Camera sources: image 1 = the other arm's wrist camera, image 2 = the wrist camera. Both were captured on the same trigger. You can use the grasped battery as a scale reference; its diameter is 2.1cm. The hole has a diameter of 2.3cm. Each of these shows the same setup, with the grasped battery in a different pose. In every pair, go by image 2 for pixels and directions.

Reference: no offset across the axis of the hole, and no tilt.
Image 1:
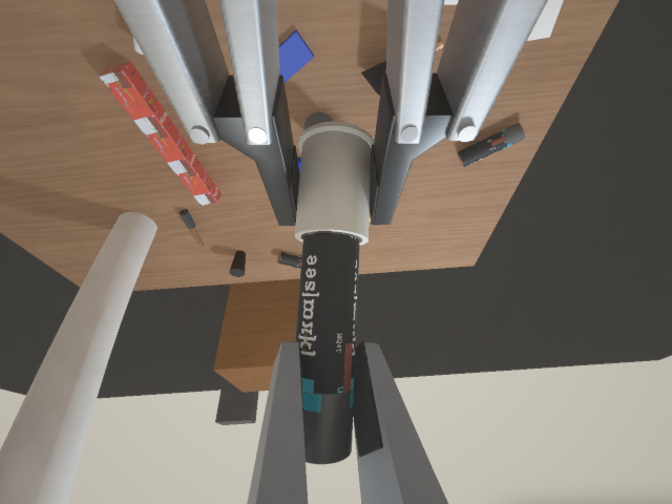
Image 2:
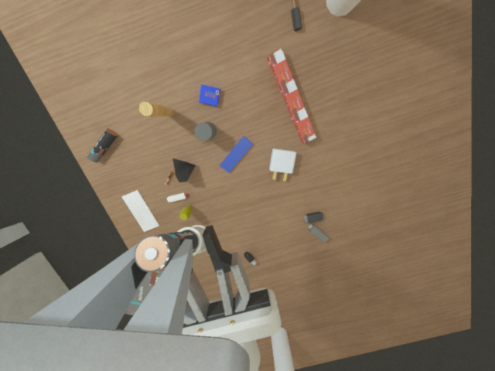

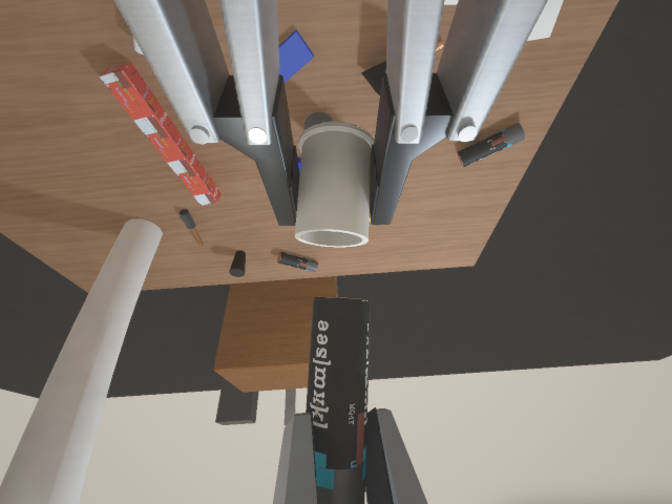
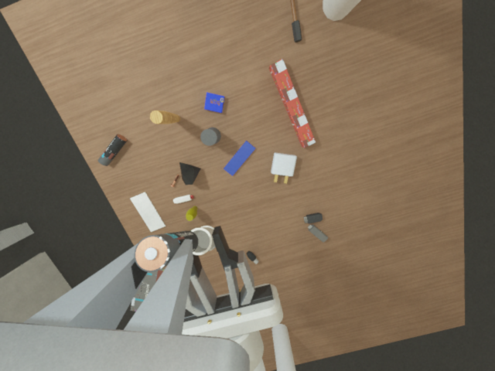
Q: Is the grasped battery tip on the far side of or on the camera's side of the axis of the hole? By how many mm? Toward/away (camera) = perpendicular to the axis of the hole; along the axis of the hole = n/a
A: far side, 5 mm
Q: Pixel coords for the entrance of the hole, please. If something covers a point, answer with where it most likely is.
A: [198, 241]
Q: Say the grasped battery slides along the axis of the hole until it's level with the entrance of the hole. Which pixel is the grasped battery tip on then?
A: [193, 240]

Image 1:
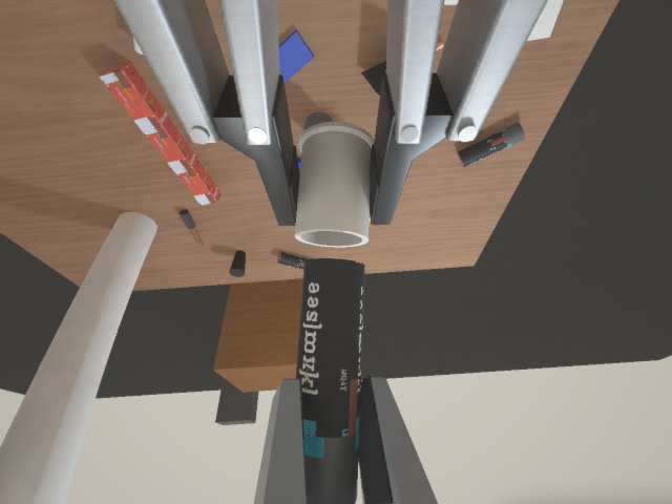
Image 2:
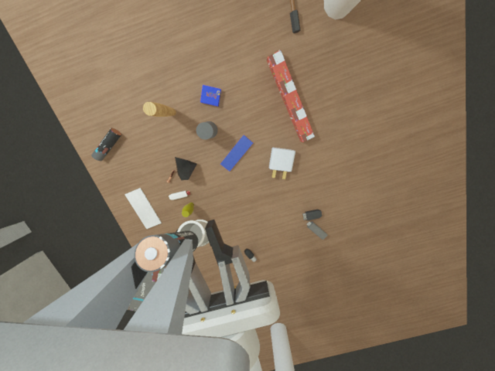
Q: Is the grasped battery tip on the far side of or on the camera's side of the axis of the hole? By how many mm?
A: far side, 2 mm
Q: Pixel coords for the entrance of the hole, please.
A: [190, 234]
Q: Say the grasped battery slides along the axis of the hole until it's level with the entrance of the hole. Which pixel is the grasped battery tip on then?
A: [190, 241]

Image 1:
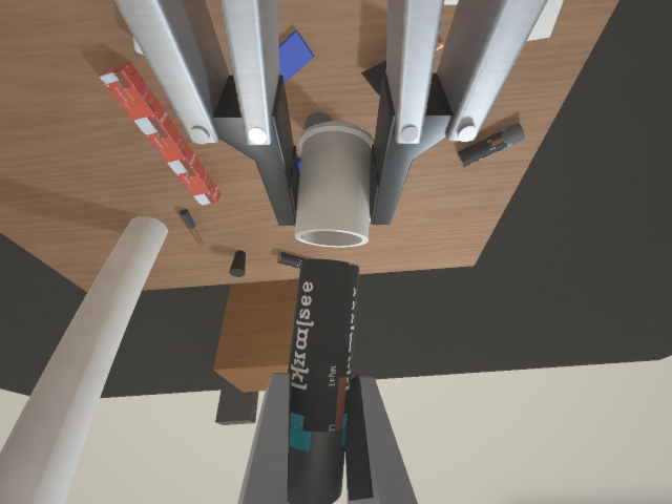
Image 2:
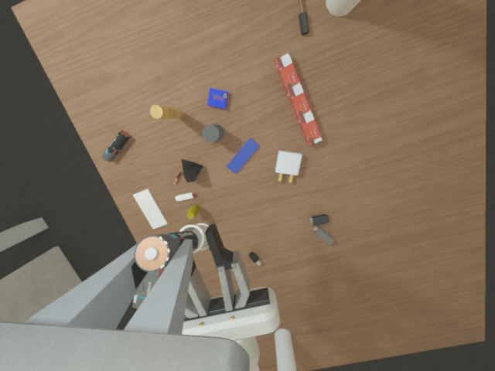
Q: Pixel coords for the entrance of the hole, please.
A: [190, 238]
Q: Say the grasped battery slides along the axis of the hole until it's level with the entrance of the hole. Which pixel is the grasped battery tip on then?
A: [190, 241]
